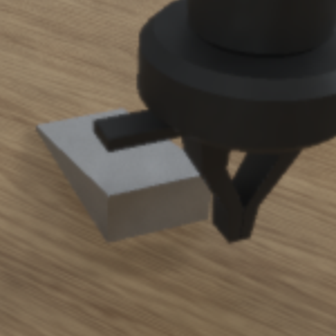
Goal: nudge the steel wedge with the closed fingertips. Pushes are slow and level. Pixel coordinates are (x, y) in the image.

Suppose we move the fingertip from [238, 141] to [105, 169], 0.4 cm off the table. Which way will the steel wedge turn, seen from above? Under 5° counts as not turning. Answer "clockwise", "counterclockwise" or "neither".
counterclockwise
